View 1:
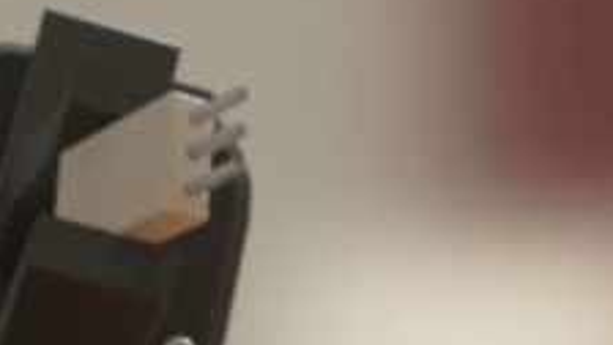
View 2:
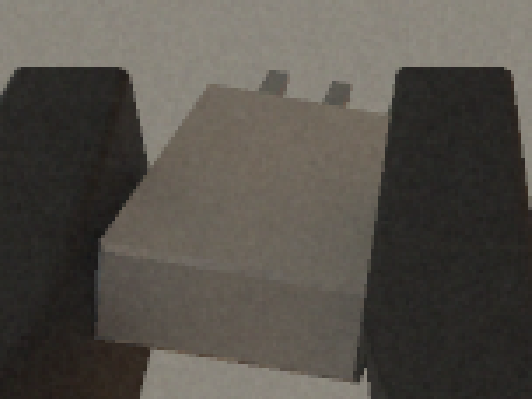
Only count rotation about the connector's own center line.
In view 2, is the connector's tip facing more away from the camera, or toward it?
Away
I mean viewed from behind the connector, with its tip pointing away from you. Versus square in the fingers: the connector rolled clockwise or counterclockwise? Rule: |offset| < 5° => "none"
Clockwise
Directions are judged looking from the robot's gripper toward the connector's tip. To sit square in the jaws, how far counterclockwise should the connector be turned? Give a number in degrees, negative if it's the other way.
10
